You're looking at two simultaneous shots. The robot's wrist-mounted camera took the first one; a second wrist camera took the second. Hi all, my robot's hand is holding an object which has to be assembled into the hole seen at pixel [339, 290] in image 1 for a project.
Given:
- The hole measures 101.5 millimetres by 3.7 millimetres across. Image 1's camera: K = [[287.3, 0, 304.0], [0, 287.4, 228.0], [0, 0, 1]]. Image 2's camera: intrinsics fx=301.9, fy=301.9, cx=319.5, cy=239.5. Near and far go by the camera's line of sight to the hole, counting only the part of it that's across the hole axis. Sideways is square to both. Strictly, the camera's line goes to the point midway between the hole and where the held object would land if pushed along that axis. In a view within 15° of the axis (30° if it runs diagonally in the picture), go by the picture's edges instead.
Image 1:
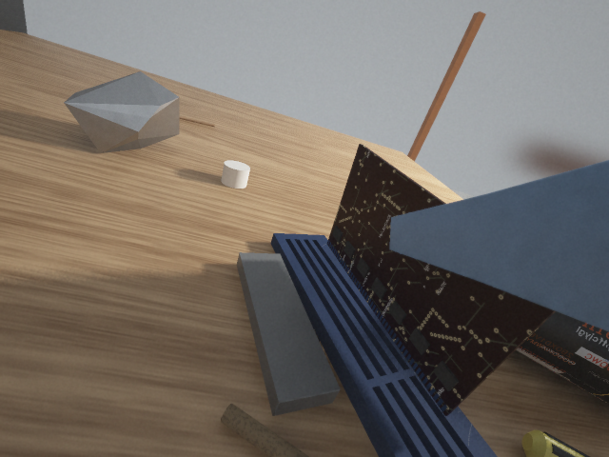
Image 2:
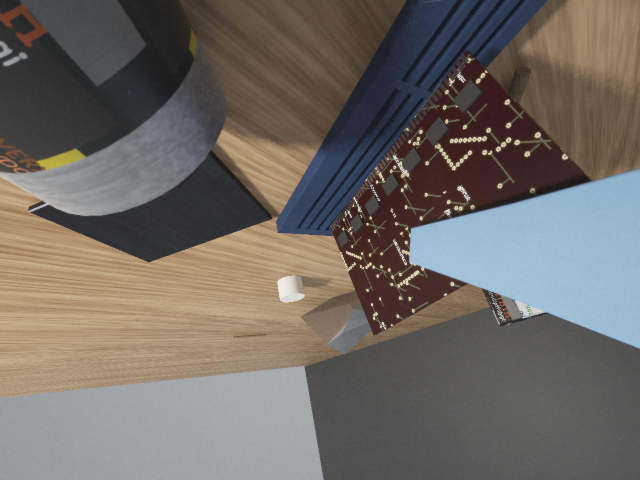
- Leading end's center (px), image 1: (371, 307)
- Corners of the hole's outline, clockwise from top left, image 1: (303, 239), (308, 240), (397, 370), (391, 371)
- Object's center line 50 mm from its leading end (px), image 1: (415, 222)
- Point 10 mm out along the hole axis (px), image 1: (346, 276)
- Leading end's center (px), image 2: (380, 162)
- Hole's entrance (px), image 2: (347, 178)
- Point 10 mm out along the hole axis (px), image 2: (352, 193)
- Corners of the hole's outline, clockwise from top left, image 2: (407, 94), (414, 97), (311, 228), (306, 228)
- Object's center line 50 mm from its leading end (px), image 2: (435, 259)
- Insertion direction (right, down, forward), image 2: [-0.20, -0.87, 0.46]
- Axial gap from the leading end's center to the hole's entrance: 11 mm
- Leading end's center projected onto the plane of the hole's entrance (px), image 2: (373, 144)
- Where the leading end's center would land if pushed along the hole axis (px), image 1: (363, 323)
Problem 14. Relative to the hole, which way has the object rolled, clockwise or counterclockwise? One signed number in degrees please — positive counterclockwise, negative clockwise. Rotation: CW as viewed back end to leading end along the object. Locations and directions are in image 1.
0
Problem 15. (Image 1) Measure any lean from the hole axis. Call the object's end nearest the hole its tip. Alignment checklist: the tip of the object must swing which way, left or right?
left
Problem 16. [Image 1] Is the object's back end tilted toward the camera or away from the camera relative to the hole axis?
Toward
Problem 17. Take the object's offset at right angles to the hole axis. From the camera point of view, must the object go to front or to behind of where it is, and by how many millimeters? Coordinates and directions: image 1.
To behind, 16 mm
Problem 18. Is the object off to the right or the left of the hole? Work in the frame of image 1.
It's off to the right.
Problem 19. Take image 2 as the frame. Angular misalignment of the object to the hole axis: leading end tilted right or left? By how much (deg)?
Left, 6°
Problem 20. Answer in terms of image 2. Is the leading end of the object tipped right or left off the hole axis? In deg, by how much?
Left, 6°
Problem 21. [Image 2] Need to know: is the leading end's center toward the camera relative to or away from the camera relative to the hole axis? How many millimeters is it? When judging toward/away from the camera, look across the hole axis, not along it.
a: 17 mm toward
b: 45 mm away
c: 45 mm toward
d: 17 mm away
a
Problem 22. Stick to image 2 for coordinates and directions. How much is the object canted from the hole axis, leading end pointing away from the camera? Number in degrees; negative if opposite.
-2
